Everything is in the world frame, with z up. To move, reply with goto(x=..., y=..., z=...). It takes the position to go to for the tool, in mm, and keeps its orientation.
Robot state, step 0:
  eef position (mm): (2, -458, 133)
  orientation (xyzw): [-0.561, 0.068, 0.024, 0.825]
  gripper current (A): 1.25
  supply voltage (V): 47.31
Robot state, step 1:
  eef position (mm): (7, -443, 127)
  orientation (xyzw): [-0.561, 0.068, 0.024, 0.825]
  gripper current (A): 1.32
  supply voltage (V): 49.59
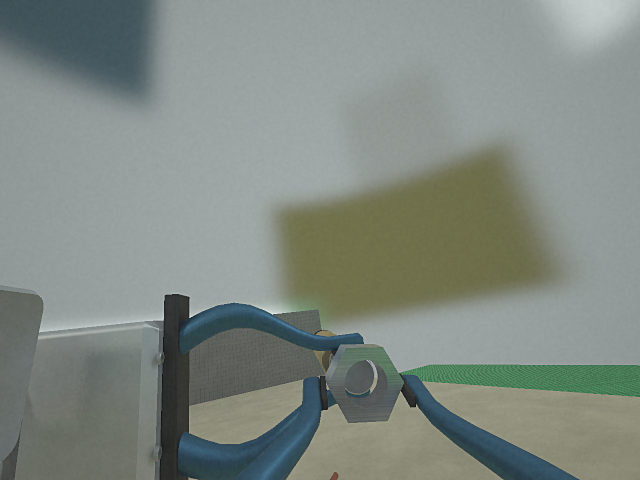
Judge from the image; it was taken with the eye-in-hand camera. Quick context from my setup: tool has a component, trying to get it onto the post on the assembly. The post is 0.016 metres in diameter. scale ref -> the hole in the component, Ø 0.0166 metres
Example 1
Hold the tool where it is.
goto(x=7, y=-443, z=127)
